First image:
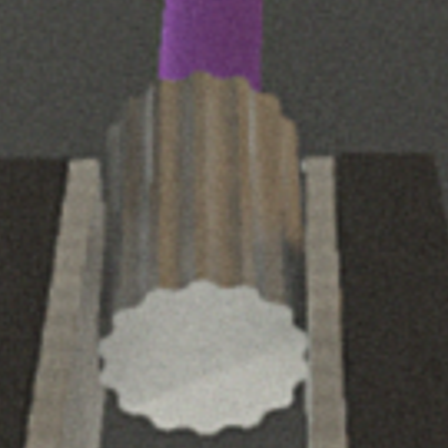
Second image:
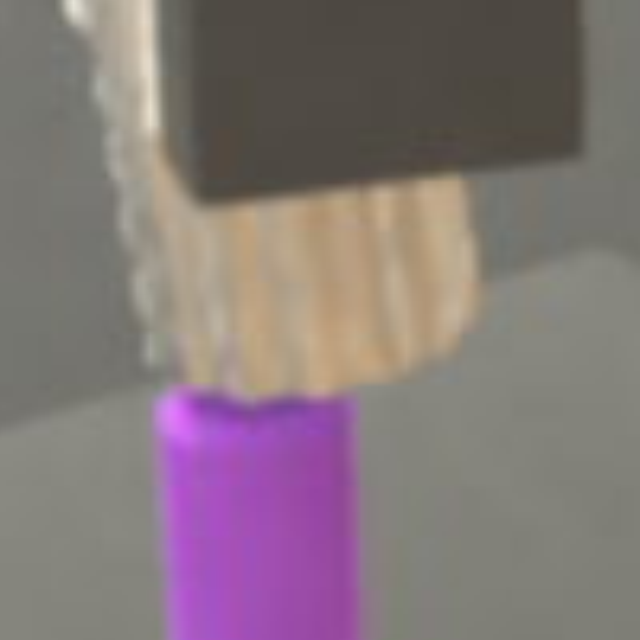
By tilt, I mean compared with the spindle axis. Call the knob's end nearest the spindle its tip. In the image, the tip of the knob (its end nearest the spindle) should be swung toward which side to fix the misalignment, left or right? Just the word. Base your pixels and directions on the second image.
left
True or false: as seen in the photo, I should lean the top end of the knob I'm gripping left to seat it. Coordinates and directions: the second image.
False
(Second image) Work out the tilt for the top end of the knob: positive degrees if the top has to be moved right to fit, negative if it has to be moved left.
+6°
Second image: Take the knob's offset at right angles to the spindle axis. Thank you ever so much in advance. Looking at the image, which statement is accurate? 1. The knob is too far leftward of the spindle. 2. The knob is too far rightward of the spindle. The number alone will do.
2
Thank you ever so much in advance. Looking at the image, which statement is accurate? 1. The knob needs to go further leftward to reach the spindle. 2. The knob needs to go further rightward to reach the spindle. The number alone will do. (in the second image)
1
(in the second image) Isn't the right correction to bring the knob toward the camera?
Yes
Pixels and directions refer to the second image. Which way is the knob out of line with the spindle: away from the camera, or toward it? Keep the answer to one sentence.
It is out of line away from the camera.
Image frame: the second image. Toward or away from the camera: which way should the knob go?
Toward the camera
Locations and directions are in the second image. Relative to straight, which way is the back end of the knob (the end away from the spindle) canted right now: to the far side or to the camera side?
Camera side
